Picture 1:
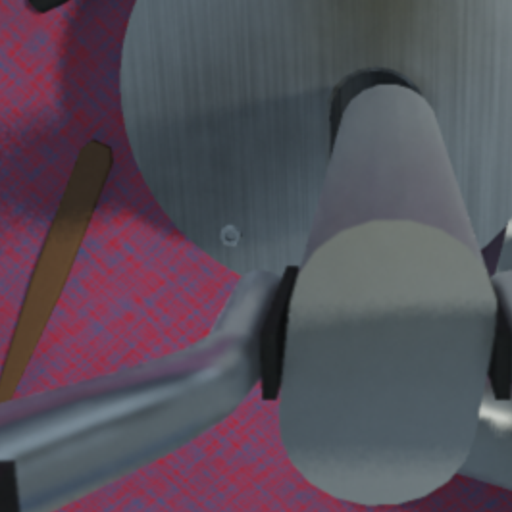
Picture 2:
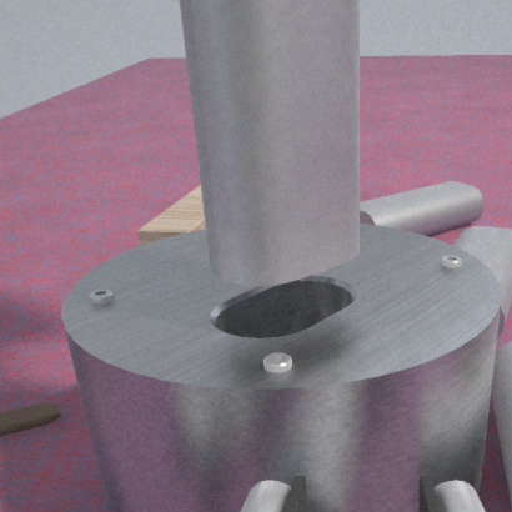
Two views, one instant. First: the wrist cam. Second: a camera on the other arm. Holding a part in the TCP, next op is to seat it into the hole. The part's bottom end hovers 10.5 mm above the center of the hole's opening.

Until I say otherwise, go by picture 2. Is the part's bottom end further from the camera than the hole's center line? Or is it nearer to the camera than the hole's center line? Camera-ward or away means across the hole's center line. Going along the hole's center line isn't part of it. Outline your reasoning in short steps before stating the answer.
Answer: Picture 2: tip at [287, 258], hole at [286, 303]
Picture 1: tip at [384, 160], hole at [376, 144]
Let g be the gap along the axis, d the offset away from picture 2's camera, and s the offset to the right in picture 2
s ≈ 0.8 mm
In picture 2 it looks 8.9 mm out along the axis: 0.92 g + 0.4 d = 8.9
In picture 1 it looks 3.3 mm out along the axis: 0.25 g - 0.68 d - 0.69 s = 3.3
Solving: g = 10.5 mm, d = -1.8 mm
Answer: Nearer

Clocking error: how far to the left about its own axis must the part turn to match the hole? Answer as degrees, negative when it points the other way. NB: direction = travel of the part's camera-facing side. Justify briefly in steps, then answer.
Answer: Across its tip, its midline runs from [222, 279] to [343, 239]
Matched to the hole, that would run from [230, 282] to [336, 237]
So it's rolled about 8° to the left
Answer: -8

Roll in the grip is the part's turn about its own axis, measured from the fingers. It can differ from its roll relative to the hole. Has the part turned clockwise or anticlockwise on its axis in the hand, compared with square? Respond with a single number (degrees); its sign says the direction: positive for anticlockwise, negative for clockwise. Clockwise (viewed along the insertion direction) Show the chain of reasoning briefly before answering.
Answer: Across its tip, its midline runs from [222, 279] to [343, 239]
Square in the fingers, that would run from [230, 282] to [336, 237]
So it's rolled about 8° clockwise
Answer: -8

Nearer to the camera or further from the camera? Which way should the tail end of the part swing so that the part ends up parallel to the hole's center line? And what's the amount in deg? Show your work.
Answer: If it were straight, the part would be seen about 71° from end-on
It's seen about 70° from end-on
Its tail end leans 71 - 70 = 1° nearer to the camera, so its tip points further from the camera
Answer: 1 degree further
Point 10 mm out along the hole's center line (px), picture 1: [375, 156]
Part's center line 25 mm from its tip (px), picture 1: [384, 199]
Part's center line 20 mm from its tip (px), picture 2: [282, 154]
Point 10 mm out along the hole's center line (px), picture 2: [283, 257]
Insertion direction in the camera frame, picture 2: [0.00, 0.87, 0.48]
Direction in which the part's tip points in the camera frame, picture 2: [0.00, 0.87, 0.49]
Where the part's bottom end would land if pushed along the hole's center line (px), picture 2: [290, 307]
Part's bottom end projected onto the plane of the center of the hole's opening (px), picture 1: [384, 148]
